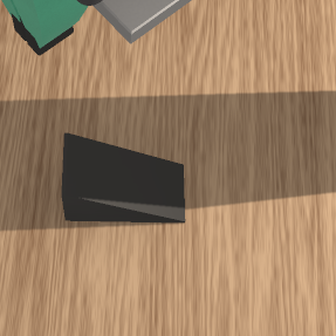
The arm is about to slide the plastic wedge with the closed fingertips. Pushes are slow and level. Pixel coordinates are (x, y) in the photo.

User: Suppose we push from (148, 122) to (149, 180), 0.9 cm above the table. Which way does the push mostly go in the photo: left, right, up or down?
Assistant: down

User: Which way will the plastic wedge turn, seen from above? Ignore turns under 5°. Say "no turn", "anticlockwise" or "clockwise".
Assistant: clockwise
